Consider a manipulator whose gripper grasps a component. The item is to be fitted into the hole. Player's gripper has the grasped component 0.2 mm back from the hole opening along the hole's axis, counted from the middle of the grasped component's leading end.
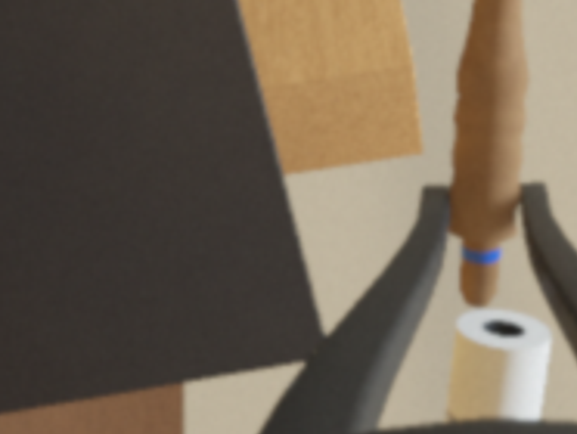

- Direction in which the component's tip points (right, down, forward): [-0.06, 0.96, 0.27]
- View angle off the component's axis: 66.5°

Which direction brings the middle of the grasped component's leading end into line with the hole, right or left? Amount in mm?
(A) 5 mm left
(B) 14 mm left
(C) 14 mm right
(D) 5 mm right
D

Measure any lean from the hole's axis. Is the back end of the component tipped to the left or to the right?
left

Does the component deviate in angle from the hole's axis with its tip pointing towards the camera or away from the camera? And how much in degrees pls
Away, 1.9°

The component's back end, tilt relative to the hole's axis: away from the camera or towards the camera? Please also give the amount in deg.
Towards, 1.9°
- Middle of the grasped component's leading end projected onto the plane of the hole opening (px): x=477, y=304
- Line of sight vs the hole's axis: 67.2°
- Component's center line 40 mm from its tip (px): x=493, y=66
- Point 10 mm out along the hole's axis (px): x=512, y=269
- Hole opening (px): x=504, y=328
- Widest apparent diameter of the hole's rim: 43 px
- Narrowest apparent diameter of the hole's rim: 17 px
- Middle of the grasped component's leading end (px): x=477, y=302

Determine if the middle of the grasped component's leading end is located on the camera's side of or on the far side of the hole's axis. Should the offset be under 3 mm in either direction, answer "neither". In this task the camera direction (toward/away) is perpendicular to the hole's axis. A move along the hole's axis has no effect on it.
Far side
